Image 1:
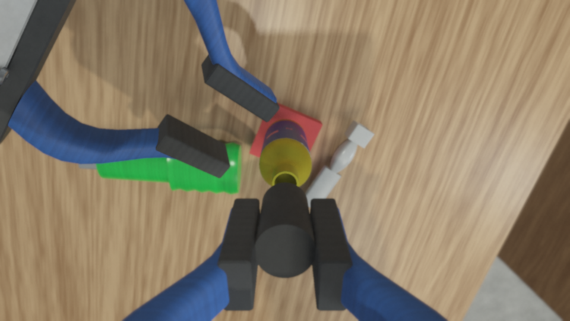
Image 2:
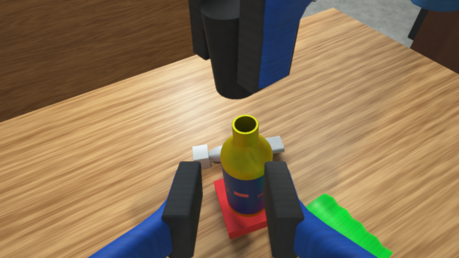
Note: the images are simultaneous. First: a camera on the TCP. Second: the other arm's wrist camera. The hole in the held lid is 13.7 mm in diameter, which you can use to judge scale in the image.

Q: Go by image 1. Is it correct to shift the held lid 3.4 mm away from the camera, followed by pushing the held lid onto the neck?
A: Not yet. Tilt the held lid's tail end 2.6° away from the camera, pivoting on its leading end. Then make that move, and guide it straight on.
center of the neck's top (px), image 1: (285, 183)
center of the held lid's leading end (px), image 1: (284, 203)
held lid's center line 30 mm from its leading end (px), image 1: (285, 251)
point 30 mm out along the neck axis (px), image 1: (285, 219)
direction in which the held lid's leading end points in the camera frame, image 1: [0.00, -0.30, 0.95]
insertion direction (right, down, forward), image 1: [0.00, -0.34, 0.94]
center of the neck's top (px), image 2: (245, 124)
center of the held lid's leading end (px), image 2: (237, 84)
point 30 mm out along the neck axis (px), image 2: (243, 69)
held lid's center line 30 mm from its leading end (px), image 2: (229, 5)
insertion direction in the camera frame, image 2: [0.06, 0.66, 0.75]
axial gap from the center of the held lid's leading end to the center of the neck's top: 24.9 mm
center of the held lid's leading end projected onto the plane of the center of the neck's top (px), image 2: (240, 128)
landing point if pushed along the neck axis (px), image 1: (284, 176)
